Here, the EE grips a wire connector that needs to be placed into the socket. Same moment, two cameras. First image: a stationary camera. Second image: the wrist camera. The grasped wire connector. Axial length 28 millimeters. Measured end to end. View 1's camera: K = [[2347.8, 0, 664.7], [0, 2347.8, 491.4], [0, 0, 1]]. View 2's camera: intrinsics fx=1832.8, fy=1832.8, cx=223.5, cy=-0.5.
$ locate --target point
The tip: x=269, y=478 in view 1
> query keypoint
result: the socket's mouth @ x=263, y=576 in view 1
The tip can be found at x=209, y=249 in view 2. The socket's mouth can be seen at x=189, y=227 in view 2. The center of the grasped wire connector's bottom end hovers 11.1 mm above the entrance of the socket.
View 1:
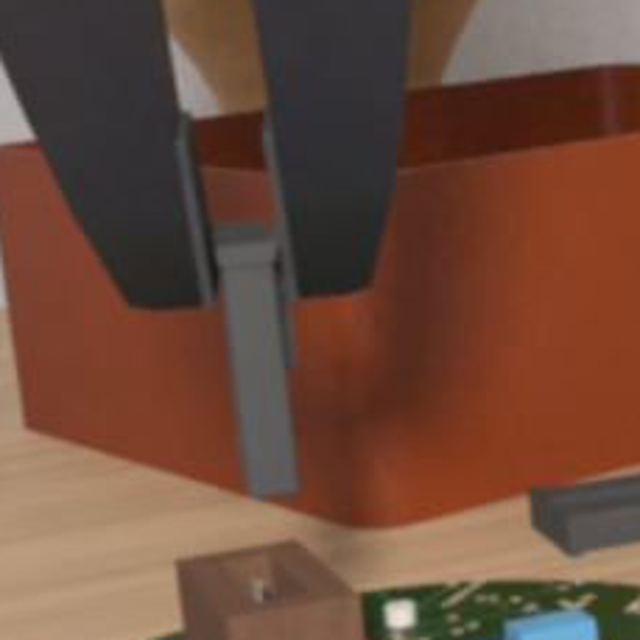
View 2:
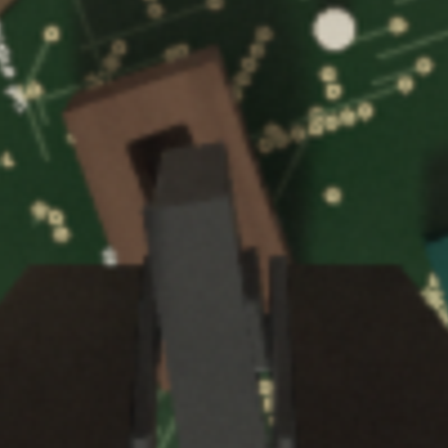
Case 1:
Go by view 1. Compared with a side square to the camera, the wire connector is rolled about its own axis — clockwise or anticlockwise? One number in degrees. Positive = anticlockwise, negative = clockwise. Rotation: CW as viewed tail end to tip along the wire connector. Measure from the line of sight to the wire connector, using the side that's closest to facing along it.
1.9

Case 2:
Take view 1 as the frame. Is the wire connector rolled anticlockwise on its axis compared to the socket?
No

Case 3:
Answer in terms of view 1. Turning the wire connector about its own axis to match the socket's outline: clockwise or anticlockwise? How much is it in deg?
10.4 degrees anticlockwise

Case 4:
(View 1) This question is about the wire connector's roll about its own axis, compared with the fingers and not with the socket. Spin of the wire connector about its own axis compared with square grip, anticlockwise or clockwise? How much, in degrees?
8.8 degrees anticlockwise

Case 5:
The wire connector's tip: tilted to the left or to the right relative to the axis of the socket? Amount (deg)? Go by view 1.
0.0 degrees

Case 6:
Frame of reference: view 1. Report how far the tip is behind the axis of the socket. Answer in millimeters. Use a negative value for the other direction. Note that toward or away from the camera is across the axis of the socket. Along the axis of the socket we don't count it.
0.4
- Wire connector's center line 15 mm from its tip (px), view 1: x=254, y=345
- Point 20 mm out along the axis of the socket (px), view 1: x=242, y=402
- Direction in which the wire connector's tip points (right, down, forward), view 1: [0.07, 0.97, 0.25]
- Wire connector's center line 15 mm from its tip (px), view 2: x=208, y=295
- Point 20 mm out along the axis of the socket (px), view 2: x=184, y=283
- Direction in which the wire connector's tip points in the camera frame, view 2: [0.00, -0.10, 1.00]
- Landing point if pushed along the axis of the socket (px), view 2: x=210, y=221
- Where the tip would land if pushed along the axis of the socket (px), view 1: x=281, y=573

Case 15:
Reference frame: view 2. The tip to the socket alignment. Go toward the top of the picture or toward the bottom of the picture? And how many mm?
0.6 mm down
